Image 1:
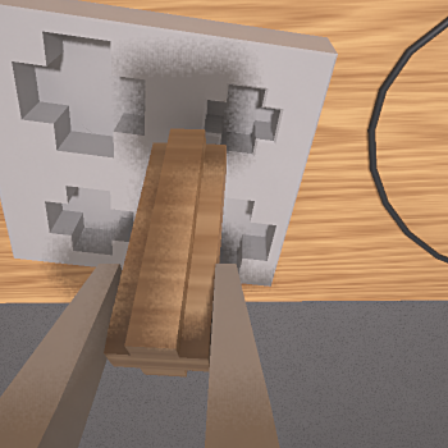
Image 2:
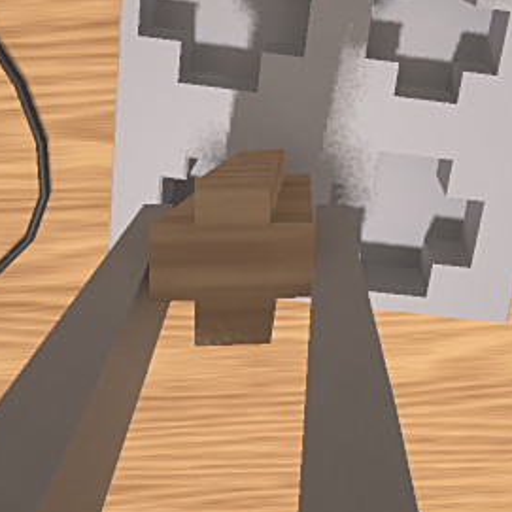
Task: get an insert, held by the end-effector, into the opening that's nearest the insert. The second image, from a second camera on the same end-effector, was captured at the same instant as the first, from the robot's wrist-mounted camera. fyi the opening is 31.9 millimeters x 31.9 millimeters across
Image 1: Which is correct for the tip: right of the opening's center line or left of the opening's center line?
Left
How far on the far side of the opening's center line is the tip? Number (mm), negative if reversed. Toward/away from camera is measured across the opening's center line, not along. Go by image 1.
11.1
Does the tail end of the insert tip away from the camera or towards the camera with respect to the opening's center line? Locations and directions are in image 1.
Away
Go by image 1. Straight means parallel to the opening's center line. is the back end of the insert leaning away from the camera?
yes
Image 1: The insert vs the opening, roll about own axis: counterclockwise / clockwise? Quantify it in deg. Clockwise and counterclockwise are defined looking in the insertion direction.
Counterclockwise, 8°
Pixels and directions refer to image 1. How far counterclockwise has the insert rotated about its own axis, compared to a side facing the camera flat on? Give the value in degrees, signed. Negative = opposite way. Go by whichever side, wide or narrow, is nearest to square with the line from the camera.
11
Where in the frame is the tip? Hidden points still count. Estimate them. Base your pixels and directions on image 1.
(191, 154)
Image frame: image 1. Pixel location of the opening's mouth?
(241, 121)
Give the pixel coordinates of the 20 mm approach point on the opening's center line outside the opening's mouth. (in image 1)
(241, 144)
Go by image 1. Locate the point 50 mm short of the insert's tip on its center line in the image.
(174, 261)
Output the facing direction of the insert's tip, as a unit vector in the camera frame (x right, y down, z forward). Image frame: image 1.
[0.05, -0.78, 0.63]
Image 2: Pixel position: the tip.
(263, 196)
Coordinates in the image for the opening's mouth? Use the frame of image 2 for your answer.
(206, 203)
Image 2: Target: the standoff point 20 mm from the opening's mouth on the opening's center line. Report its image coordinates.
(194, 231)
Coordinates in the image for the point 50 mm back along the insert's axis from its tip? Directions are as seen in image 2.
(249, 226)
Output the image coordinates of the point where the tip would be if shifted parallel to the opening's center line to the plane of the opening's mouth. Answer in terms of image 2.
(267, 179)
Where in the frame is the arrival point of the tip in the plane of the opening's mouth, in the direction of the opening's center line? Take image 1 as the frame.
(194, 139)
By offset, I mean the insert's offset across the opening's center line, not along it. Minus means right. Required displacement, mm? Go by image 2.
17.1 mm
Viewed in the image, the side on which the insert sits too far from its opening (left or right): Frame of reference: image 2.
Right
